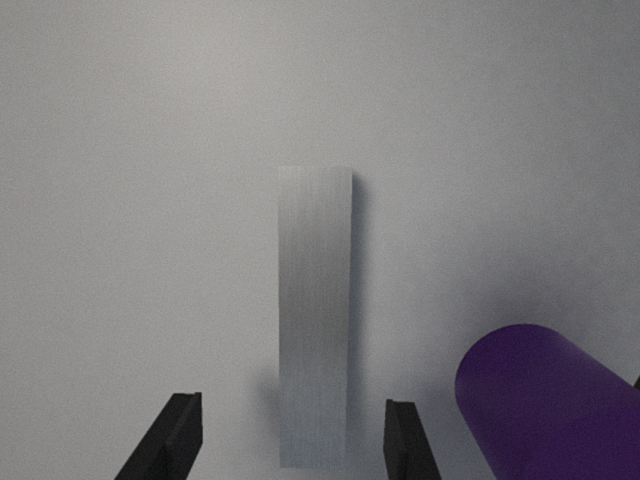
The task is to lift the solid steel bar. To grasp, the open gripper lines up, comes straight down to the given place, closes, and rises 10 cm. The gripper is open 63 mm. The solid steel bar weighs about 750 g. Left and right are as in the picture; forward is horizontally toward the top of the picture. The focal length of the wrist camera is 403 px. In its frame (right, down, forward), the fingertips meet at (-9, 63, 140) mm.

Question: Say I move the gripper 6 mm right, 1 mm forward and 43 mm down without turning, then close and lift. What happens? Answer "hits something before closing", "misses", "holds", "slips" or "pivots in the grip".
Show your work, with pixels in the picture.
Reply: Open fingertips: (244, 357) and (384, 362)
Their height above the table: 13 mm
Way in: clear.
The fingers overlap it by 13 mm from their tips.
Width at the pads: 28 mm
Once gripped, the pads press on it head-on.
Weight: about 750 g
Center of mass: (314, 316), 20 mm horizontally from the middle of where it's gripped
The pads can hold that.
Answer: holds

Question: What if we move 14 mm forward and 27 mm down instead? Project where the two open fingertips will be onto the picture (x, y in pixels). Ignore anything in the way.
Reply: (221, 345) and (376, 351)

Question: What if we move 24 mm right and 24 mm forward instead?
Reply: (270, 355) and (458, 361)

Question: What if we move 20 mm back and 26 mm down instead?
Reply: (224, 423) and (374, 429)

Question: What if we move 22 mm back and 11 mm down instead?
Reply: (214, 452) and (378, 459)

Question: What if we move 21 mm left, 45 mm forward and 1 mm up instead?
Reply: (130, 293) and (322, 299)

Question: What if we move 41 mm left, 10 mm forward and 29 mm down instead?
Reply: (126, 351) and (277, 356)
